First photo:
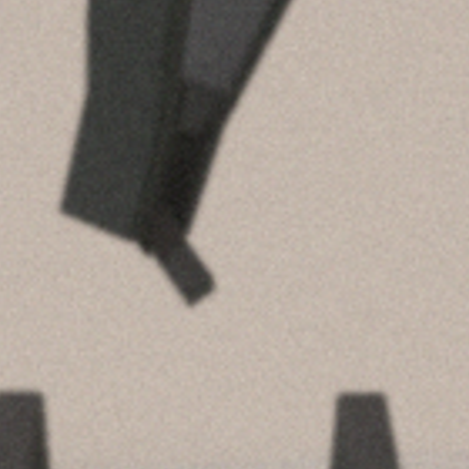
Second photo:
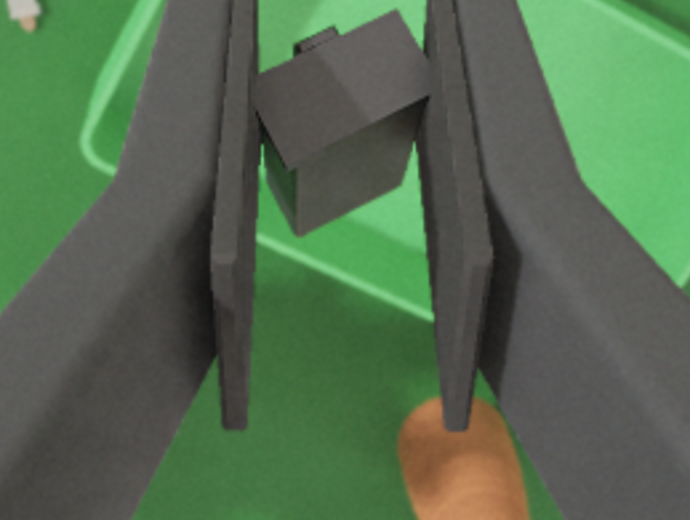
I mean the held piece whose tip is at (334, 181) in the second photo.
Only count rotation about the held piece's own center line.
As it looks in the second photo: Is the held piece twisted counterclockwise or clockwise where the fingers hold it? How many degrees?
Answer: counterclockwise, 27.5°
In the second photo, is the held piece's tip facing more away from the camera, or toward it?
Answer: away
